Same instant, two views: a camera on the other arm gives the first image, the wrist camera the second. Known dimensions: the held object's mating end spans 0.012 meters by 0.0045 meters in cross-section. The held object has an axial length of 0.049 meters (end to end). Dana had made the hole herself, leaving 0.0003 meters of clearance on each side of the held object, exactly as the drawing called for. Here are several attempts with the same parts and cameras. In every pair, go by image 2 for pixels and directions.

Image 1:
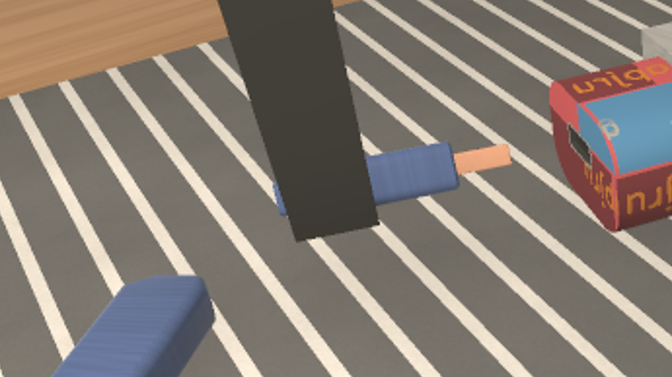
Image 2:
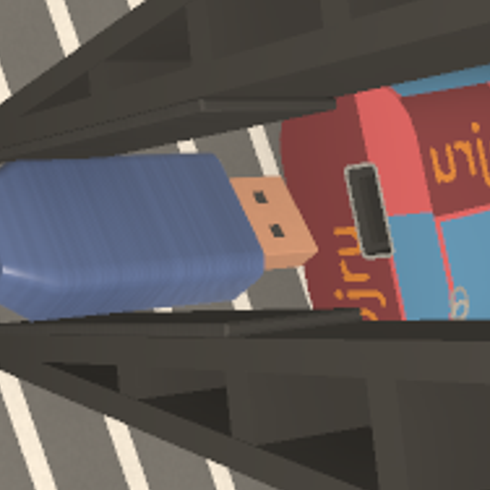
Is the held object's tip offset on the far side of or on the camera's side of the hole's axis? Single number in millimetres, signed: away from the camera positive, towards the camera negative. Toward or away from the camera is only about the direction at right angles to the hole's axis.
-2

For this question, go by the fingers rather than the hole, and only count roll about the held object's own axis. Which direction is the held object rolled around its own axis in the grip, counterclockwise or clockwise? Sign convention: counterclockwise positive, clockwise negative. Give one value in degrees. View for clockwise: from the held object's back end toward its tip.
27.2

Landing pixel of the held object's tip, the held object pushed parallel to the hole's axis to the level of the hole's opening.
(376, 201)

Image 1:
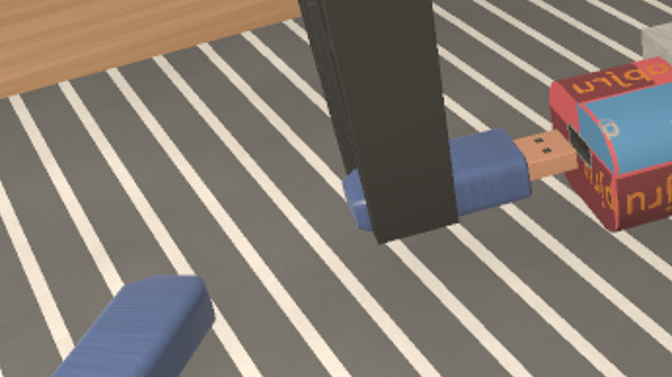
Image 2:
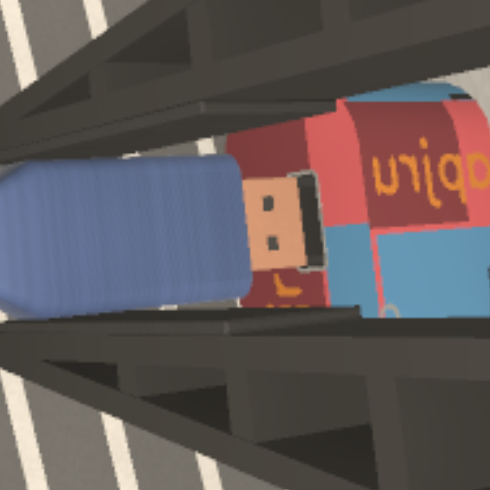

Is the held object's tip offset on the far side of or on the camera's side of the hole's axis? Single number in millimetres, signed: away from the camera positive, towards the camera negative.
0

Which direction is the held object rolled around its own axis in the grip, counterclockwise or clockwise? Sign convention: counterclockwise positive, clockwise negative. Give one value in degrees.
0.0

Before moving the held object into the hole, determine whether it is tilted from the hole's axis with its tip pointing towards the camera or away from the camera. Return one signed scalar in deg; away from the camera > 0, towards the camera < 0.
0.0

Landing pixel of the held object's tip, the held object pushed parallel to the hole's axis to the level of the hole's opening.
(306, 221)
